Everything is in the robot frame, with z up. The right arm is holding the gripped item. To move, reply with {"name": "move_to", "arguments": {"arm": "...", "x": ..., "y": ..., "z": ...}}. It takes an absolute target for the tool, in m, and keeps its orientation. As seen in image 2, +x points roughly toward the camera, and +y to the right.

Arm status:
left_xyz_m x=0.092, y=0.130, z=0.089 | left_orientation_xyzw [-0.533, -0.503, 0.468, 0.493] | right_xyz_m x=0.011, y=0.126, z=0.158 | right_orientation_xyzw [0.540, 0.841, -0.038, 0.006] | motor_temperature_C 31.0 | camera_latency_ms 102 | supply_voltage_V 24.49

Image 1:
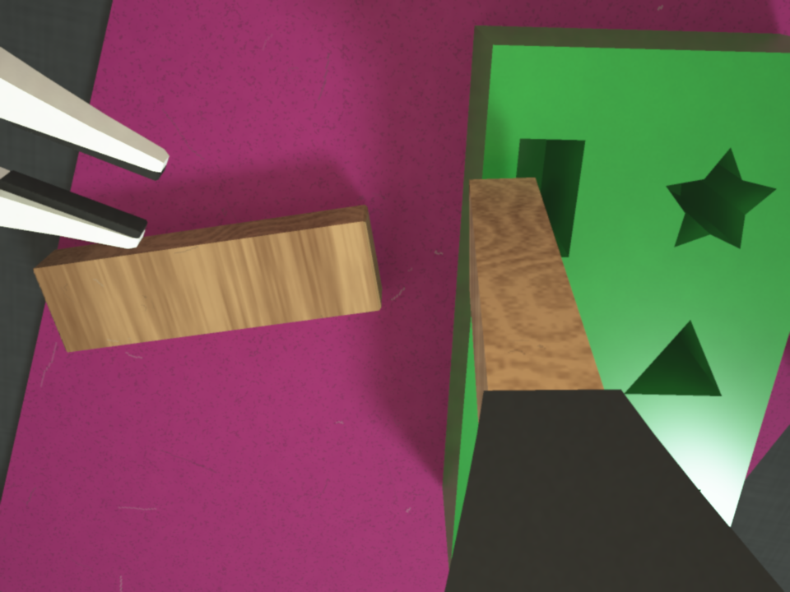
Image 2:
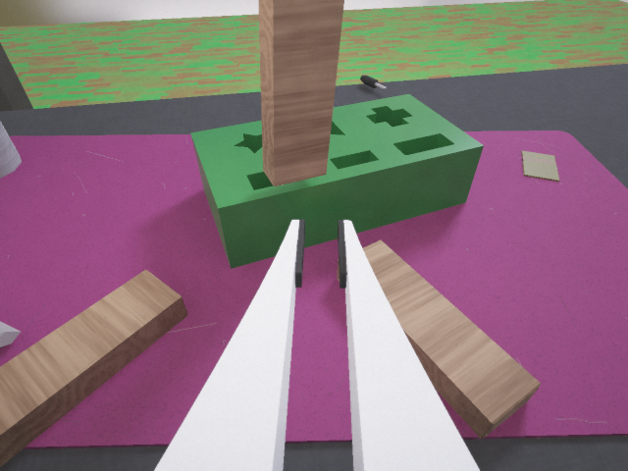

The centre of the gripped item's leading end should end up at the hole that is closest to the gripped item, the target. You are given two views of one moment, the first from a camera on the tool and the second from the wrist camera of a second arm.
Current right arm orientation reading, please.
[0.540, 0.841, -0.038, 0.006]
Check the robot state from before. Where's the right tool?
x=0.011, y=0.126, z=0.158
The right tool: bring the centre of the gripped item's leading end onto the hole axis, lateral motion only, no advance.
{"name": "move_to", "arguments": {"arm": "right", "x": 0.002, "y": 0.114, "z": 0.158}}
